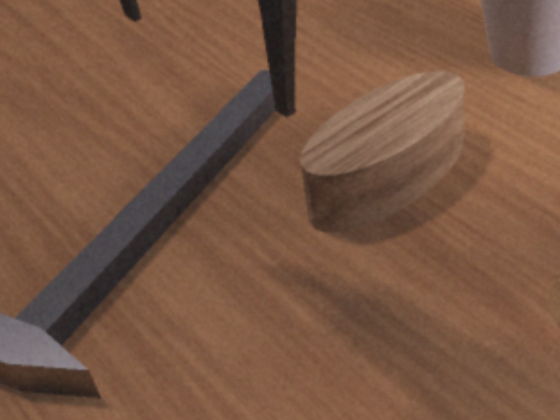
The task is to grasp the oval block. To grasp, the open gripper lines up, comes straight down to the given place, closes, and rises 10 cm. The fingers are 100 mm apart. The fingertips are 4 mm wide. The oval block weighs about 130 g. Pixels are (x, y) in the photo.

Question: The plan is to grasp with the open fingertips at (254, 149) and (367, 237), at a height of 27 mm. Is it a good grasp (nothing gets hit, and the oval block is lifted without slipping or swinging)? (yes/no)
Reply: no
